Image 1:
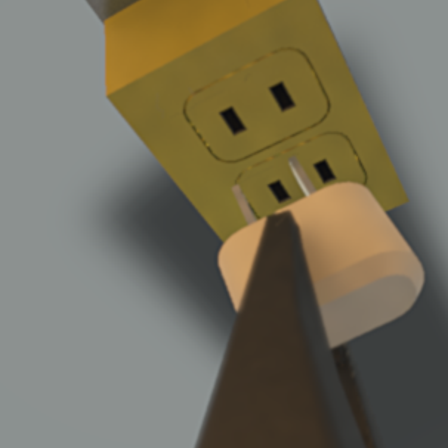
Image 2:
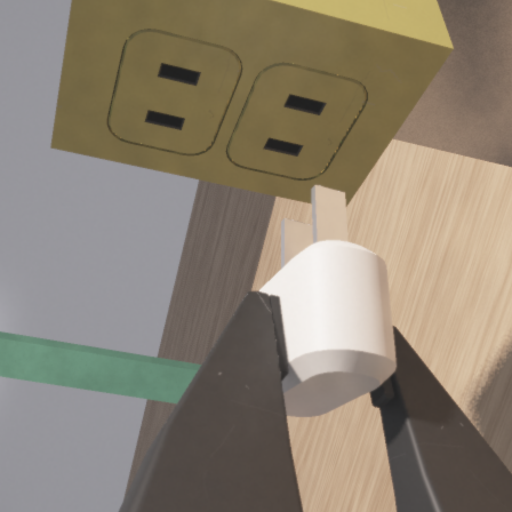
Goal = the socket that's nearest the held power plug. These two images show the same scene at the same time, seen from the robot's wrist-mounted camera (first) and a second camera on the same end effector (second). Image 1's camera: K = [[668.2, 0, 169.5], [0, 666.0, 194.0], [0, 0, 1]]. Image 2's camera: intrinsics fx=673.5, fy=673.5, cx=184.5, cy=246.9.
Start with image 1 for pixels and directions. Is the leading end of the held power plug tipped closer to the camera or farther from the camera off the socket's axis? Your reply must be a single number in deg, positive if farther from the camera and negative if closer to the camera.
3
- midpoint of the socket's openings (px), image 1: [257, 109]
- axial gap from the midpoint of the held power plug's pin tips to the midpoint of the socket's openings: 25.0 mm
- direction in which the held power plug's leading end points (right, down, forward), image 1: [-0.20, -0.61, 0.77]
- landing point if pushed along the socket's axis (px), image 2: [302, 121]

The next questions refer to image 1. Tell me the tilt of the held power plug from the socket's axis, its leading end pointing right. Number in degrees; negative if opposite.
-8

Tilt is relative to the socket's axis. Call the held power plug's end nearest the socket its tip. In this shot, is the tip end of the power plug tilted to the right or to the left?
It's tilted to the left.
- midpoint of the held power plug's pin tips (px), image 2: [311, 206]
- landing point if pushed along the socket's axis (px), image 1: [247, 108]
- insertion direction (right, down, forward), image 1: [-0.08, -0.69, 0.72]
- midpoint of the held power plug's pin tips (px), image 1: [267, 181]
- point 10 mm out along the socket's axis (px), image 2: [296, 158]
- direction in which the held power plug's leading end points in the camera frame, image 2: [0.06, -0.86, 0.50]
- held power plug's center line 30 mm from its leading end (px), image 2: [316, 350]
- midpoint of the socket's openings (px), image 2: [293, 126]

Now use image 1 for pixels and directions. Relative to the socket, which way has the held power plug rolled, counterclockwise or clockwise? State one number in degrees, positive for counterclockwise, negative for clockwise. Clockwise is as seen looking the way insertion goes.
-5

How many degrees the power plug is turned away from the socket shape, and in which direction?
5° clockwise
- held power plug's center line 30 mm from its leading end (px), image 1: [322, 284]
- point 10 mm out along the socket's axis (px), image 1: [265, 136]

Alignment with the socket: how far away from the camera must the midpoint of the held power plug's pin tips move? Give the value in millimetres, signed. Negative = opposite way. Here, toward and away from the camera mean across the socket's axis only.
0.9

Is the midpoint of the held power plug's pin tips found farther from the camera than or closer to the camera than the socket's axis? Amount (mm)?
closer, 0.9 mm
